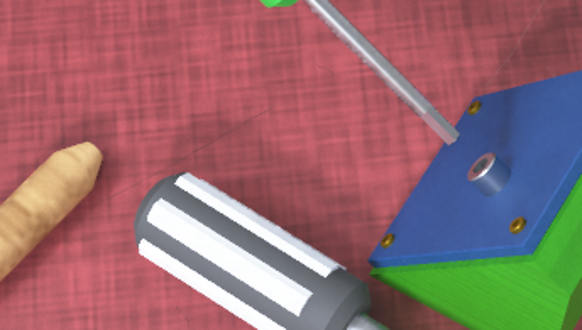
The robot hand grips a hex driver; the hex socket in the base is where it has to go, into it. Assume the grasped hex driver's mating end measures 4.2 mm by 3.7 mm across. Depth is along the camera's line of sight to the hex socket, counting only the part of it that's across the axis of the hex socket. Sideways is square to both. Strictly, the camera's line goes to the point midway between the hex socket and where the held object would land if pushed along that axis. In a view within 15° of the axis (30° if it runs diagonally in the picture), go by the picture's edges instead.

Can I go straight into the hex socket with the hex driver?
Yes. It's lined up and straight, so push it straight in.

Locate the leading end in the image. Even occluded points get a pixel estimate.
(453, 139)

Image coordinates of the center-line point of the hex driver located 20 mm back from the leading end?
(394, 79)

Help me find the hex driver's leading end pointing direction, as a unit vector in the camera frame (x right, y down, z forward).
[0.67, 0.60, 0.43]

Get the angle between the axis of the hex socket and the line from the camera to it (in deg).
67

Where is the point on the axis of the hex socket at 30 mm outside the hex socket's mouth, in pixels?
(391, 77)

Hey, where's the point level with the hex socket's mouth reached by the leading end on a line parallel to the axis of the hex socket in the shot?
(480, 165)
